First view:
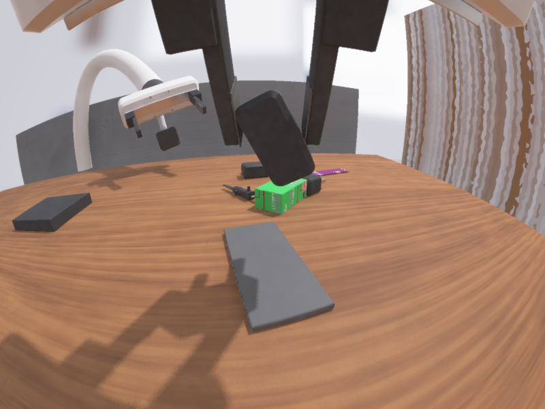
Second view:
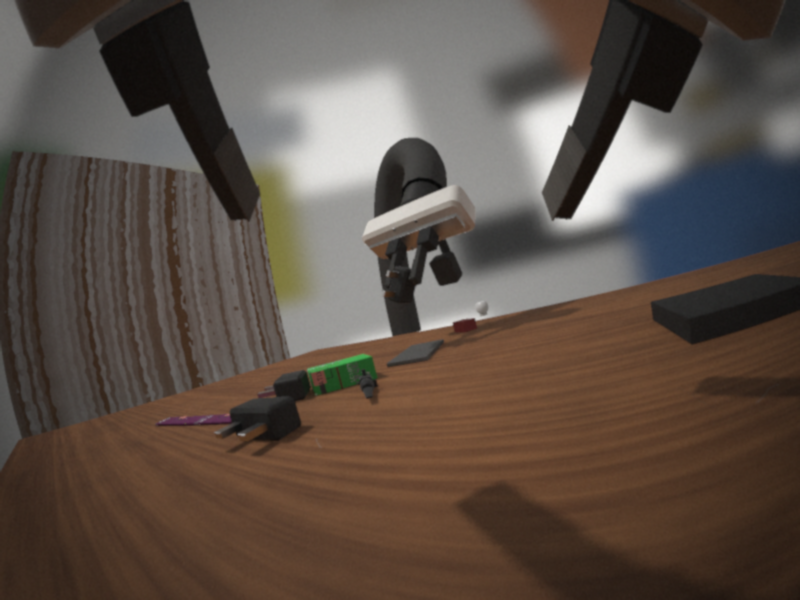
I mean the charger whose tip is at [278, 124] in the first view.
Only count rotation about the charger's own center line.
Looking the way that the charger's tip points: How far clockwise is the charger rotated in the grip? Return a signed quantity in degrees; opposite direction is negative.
-27
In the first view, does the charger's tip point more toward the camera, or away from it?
Away
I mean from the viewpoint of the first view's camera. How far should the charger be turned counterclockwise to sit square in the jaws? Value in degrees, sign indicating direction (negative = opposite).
-27
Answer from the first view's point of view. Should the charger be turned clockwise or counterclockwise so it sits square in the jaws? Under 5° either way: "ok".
Clockwise
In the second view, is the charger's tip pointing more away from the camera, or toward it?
Toward
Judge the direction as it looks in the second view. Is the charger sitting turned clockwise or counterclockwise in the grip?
Clockwise
